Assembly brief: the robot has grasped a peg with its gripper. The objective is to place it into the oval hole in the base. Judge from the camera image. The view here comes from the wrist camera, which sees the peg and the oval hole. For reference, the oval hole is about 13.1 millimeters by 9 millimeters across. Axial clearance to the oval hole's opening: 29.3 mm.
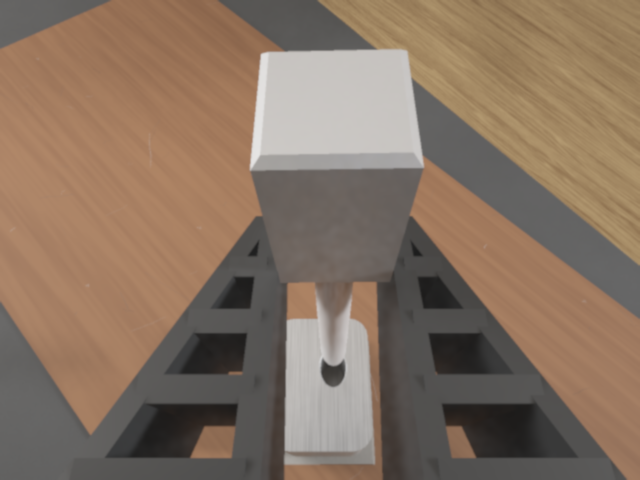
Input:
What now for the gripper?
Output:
It's lined up and straight, so push it straight in.
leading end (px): (333, 345)
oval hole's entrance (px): (333, 367)
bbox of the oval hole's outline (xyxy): [320, 348, 345, 386]
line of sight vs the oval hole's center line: 13°
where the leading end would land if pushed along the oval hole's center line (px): (333, 368)
